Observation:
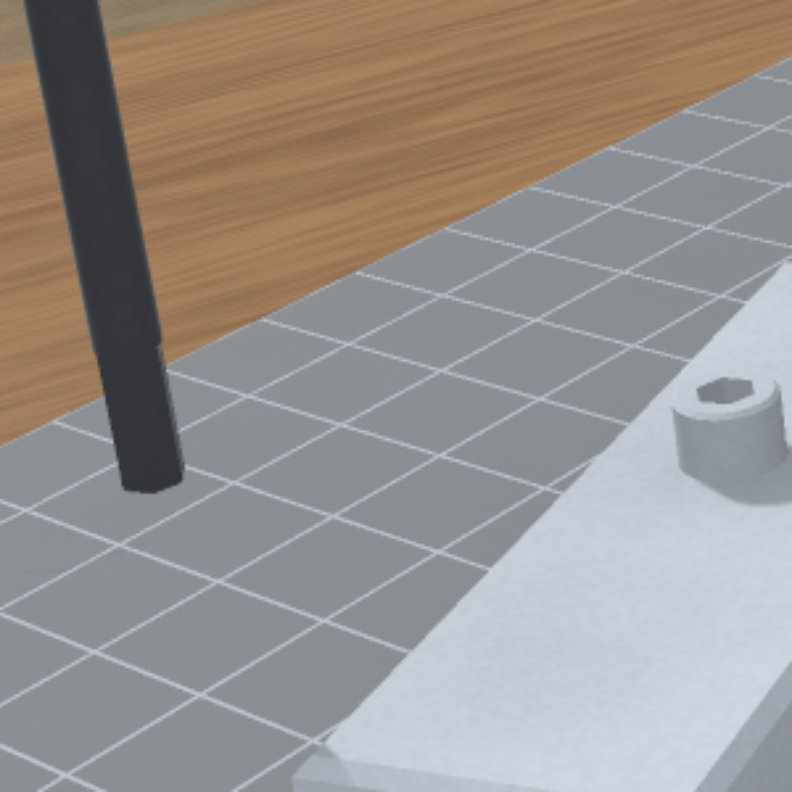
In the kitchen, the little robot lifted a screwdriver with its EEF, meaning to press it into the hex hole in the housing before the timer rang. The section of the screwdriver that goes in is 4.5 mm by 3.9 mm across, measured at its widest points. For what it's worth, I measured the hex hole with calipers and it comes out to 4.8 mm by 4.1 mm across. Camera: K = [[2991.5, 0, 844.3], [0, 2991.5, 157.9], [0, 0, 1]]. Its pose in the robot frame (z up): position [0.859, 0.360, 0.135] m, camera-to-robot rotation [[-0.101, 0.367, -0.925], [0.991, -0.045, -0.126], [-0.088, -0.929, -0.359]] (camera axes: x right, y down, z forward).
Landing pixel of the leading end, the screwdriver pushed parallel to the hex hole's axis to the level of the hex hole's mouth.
[173, 580]
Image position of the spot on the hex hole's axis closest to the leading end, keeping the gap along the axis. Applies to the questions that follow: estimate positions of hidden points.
[715, 298]
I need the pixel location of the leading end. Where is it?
[154, 481]
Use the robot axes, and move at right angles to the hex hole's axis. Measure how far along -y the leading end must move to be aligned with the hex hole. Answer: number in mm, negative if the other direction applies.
-33.7
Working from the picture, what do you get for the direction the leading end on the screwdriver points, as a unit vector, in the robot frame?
[0.00, 0.01, -1.00]
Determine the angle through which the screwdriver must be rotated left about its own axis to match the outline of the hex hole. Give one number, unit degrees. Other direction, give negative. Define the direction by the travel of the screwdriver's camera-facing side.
0.2
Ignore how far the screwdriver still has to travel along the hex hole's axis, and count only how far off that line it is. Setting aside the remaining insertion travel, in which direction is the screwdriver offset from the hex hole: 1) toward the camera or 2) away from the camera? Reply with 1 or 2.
1
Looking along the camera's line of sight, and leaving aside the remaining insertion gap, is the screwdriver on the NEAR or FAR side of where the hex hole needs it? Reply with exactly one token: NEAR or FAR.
NEAR
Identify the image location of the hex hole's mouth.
[725, 390]
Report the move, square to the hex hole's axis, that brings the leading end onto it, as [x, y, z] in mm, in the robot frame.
[-26.1, 33.7, 0.0]
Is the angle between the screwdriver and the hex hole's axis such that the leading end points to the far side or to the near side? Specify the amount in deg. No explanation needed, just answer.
Near side, 0.3°
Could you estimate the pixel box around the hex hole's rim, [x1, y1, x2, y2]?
[696, 377, 754, 404]
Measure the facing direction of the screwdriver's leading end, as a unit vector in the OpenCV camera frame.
[0.09, 0.93, 0.35]
